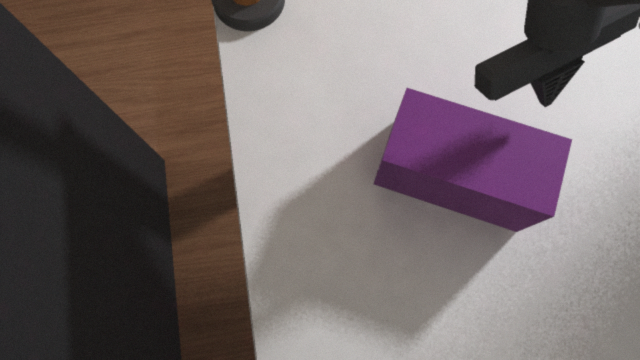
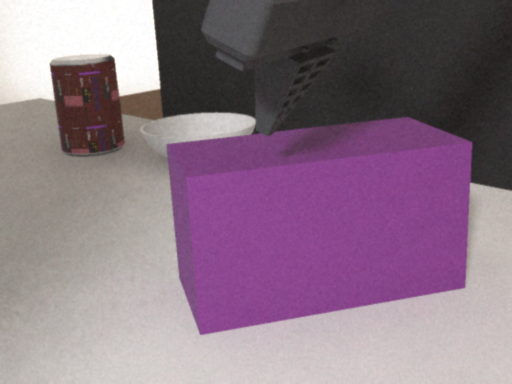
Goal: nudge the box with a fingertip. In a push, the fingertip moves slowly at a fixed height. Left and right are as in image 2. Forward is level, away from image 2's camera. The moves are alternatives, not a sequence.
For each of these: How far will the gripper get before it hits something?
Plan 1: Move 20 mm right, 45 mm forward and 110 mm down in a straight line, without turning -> About 30 mm
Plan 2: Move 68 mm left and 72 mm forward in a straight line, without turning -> All the way
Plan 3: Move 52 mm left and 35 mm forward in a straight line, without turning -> All the way
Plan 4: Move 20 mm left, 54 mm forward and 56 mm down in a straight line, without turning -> About 31 mm
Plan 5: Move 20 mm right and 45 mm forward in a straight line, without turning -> All the way
